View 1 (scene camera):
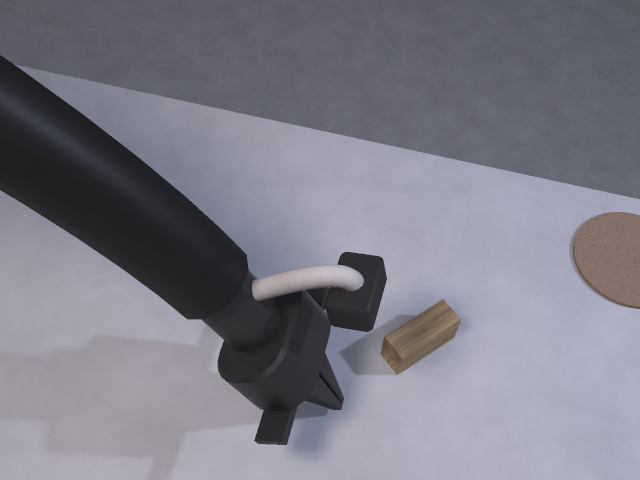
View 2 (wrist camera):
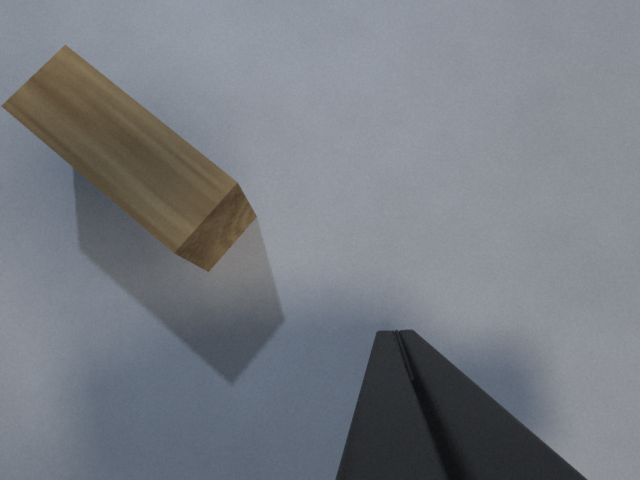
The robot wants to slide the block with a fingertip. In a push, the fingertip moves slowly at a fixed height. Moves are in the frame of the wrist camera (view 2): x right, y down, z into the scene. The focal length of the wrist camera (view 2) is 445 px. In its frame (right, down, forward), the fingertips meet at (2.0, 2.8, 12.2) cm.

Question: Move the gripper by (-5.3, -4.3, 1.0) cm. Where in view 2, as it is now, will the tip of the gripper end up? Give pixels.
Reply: (209, 187)

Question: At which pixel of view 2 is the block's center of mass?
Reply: (142, 167)

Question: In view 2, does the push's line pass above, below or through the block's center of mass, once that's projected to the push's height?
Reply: Above it

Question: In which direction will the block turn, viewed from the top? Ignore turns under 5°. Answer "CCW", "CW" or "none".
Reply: CCW

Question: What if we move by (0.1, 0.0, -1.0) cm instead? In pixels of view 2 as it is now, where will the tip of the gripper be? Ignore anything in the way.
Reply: (404, 349)

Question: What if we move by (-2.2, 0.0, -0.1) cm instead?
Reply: (315, 341)
